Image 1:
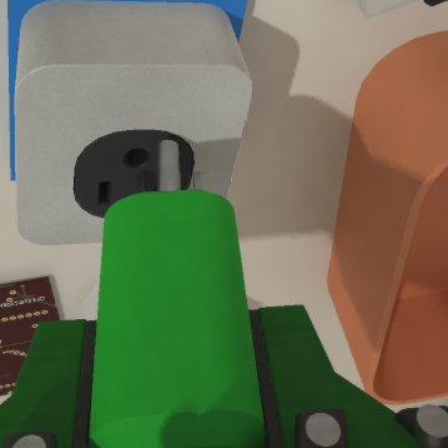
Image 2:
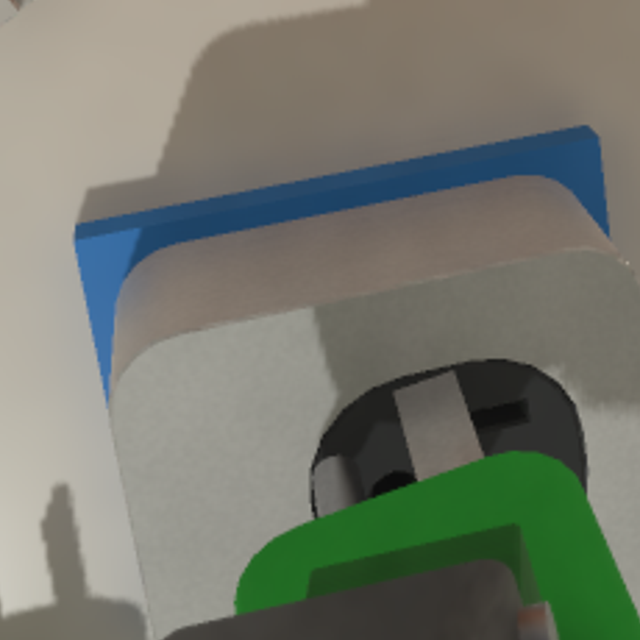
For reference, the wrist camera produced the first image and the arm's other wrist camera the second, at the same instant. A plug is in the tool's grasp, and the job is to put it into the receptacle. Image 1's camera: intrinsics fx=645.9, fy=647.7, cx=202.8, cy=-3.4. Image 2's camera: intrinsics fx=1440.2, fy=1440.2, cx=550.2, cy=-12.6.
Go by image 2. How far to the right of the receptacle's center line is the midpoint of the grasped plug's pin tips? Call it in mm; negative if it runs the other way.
-4.9

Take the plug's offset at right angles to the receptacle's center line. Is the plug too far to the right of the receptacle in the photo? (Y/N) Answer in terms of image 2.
N

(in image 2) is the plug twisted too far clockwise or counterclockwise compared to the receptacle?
counterclockwise

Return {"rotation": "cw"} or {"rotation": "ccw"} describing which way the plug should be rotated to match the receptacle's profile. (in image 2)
{"rotation": "cw"}

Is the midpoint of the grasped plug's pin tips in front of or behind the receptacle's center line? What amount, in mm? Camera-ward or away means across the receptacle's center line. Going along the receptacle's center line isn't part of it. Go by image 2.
7.5 mm in front

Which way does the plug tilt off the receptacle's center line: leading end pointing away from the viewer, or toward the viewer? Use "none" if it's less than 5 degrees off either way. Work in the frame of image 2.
toward

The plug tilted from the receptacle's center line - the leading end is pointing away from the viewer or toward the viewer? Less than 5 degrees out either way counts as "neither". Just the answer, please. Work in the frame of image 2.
toward

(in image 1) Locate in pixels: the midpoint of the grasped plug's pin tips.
(168, 165)

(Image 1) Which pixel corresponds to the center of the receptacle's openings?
(134, 176)

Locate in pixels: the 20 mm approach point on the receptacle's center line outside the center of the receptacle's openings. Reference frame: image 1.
(143, 254)

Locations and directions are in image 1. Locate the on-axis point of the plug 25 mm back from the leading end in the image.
(171, 266)

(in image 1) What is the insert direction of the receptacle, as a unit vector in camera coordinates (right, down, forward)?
[-0.18, -0.55, 0.82]

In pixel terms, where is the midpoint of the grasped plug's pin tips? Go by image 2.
(391, 452)

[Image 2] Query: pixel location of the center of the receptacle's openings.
(452, 483)

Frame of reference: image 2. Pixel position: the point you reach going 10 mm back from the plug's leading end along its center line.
(408, 516)

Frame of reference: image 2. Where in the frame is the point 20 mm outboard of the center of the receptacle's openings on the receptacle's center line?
(494, 600)

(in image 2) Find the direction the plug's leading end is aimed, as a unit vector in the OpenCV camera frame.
[-0.26, -0.31, 0.91]

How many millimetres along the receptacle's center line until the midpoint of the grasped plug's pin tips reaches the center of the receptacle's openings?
2.4 mm

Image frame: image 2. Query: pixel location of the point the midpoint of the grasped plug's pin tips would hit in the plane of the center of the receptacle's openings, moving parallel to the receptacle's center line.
(388, 440)

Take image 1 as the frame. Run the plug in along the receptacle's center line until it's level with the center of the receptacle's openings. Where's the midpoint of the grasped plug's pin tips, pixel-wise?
(166, 157)
